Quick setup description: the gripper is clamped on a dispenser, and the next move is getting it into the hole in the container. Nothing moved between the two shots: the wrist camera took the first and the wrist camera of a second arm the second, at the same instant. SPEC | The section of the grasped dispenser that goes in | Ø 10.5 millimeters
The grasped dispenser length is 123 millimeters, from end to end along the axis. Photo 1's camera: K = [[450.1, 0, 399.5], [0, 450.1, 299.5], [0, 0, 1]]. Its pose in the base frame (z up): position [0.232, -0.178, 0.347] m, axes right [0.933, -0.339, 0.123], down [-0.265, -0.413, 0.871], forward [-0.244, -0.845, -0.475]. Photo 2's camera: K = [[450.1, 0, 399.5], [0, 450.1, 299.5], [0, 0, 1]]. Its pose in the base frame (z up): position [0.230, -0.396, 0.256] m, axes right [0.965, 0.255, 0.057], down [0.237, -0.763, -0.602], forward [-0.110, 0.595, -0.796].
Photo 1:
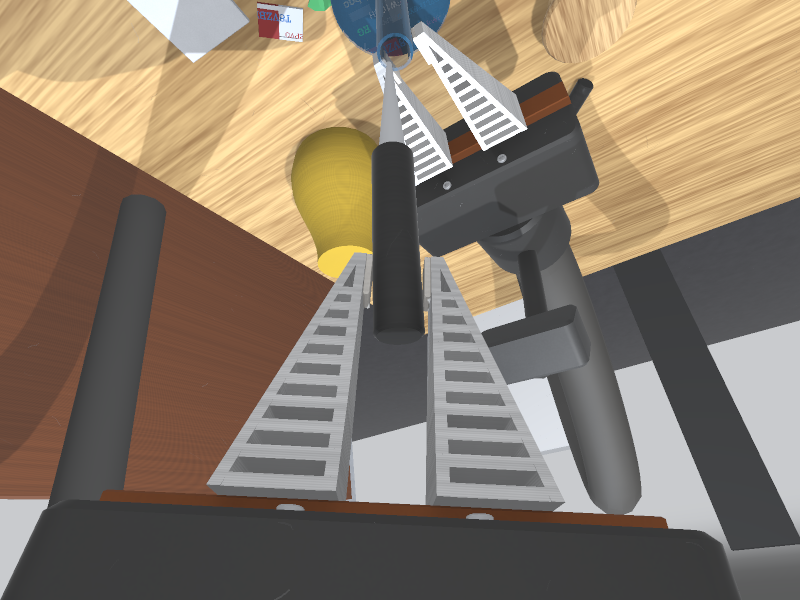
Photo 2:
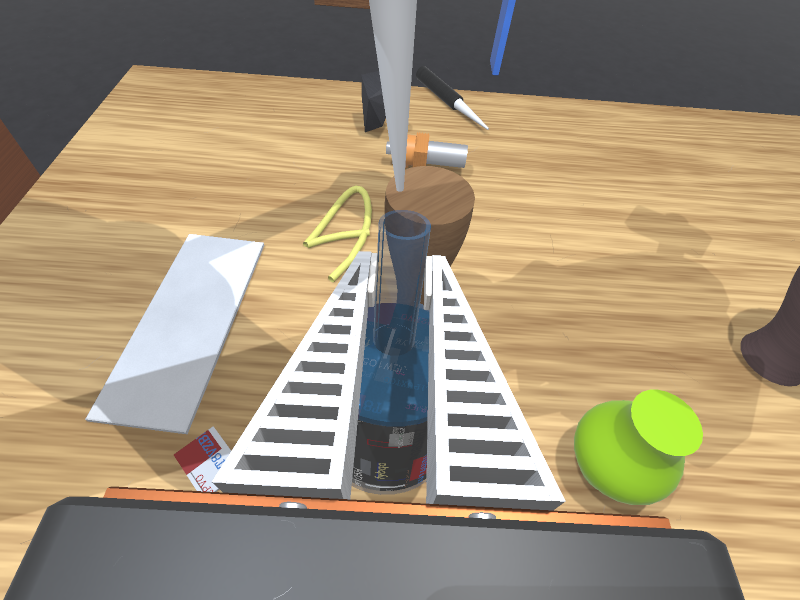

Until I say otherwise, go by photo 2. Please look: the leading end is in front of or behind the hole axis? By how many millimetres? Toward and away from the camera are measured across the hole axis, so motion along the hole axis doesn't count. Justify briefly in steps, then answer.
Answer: Photo 2: leading end at (400, 189), hole at (404, 224)
Photo 1: leading end at (389, 63), hole at (395, 52)
Let g be the gap along the axis, d the offset away from photo 2's camera, and s the offset to the right in photo 2
s ≈ -2.3 mm
In photo 2 it looks 9.7 mm out along the axis: 0.83 g + 0.56 d + 0.01 s = 9.7
In photo 1 it looks 3.8 mm out along the axis: 0.42 g - 0.81 d - 0.42 s = 3.8
Solving: g = 10.4 mm, d = 1.9 mm
=> Behind, 1.9 mm

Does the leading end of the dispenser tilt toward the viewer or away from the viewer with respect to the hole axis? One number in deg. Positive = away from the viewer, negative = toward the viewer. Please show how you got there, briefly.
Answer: Leading end at (400, 189)
30 mm back along its center line: (396, 85)
If it were straight, that would be at (409, 79)
The difference has a component of 5.9 px toward the viewer
At about 1.42 px/mm, that's 5.9 / 1.42 = 4.2 mm
Its rear end leans asin(4.2 / 30) = 8° that way, so its leading end points away from the viewer
=> 8

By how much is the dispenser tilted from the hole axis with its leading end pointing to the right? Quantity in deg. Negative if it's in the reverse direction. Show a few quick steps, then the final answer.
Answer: Leading end at (400, 189)
30 mm back along its center line: (396, 85)
If it were straight, that would be at (409, 79)
The difference has a component of 11.9 px to the left
At about 4.18 px/mm, that's 11.9 / 4.18 = 2.8 mm
Its rear end leans asin(2.8 / 30) = 5° that way, so its leading end points to the right
=> 5
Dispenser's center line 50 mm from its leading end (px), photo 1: (392, 152)
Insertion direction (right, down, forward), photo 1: [-0.04, -0.80, 0.60]
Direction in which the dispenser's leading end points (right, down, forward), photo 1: [-0.04, -0.89, 0.45]
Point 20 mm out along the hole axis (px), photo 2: (410, 162)
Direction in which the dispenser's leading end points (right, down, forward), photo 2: [0.03, 0.62, 0.78]
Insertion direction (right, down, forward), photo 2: [-0.07, 0.72, 0.69]
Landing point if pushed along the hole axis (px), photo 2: (397, 220)
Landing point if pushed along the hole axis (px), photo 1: (388, 51)

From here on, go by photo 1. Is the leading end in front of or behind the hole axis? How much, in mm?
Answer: In front, 0.5 mm
